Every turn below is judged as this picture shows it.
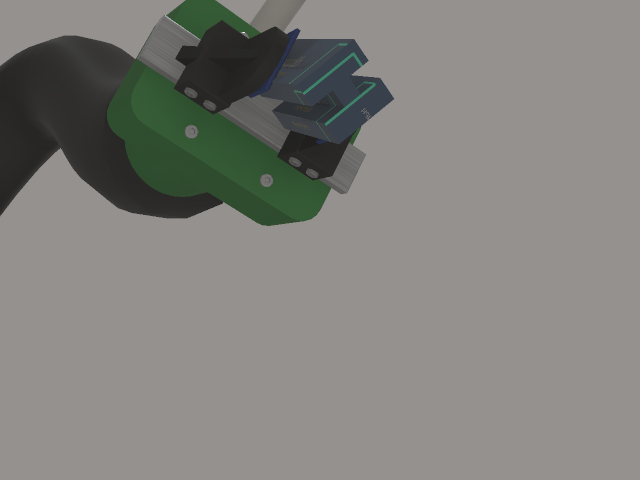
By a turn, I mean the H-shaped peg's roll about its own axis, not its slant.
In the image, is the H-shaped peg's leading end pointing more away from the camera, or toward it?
Toward
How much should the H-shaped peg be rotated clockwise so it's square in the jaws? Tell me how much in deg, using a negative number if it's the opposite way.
-19
